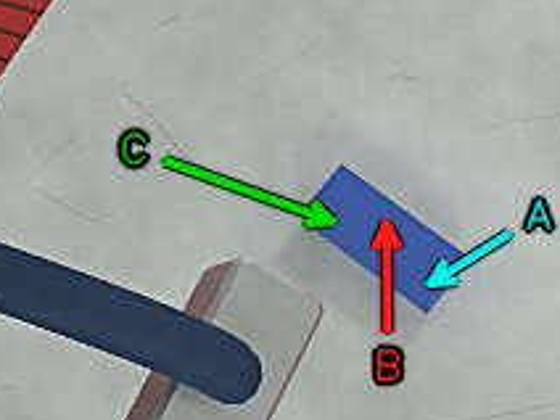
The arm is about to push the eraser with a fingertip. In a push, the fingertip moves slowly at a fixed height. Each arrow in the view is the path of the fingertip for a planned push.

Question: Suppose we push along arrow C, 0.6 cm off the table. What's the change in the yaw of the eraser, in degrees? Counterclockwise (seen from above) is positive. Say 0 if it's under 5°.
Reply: 0

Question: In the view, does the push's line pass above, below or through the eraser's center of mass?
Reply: Through it

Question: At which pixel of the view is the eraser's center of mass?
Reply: [384, 238]

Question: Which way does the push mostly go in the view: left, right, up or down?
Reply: right

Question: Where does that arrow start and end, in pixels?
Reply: From [166, 161] to [331, 221]
